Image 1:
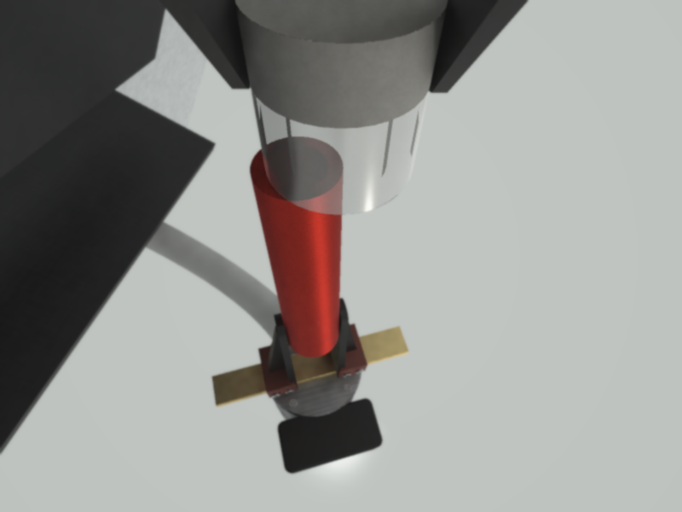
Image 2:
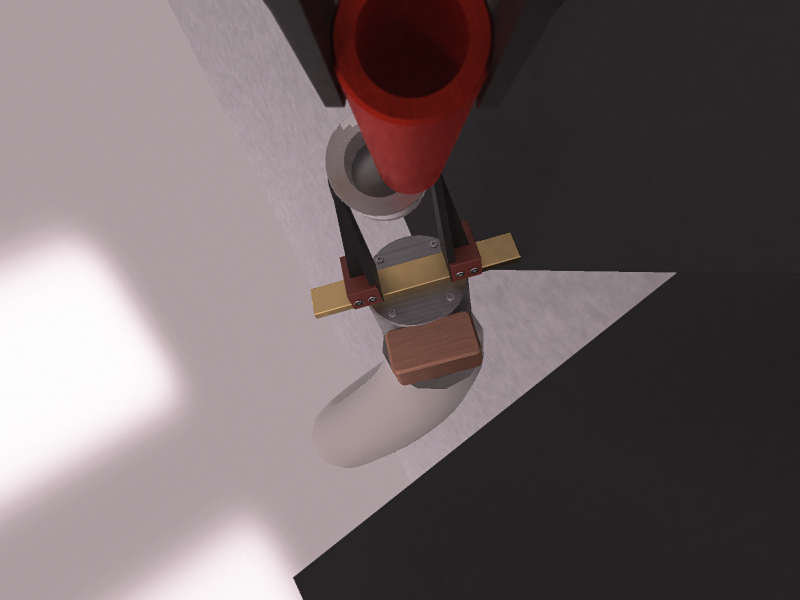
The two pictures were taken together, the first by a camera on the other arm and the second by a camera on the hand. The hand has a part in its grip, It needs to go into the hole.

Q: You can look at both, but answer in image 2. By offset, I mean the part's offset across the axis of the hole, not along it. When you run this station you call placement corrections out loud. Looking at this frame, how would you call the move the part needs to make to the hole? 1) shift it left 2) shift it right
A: 1
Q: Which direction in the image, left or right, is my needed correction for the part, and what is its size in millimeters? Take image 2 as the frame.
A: Left, 11.4 mm
